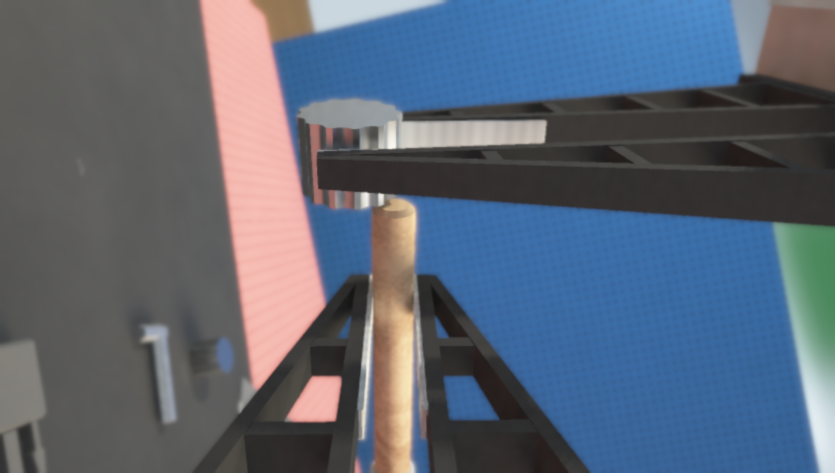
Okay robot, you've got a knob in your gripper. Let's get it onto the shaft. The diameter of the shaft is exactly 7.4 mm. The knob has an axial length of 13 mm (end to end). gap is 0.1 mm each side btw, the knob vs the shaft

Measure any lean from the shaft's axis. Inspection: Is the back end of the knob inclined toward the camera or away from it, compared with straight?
The back end is inclined 3° toward the camera.
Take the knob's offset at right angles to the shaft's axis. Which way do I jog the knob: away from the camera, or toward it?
toward
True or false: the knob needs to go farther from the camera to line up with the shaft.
False
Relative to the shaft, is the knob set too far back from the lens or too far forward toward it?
Too far back from the lens, 4.4 mm.
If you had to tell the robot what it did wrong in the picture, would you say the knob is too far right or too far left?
I'd say it's too far left.
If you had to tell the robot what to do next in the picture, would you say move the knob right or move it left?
I'd say move it right.
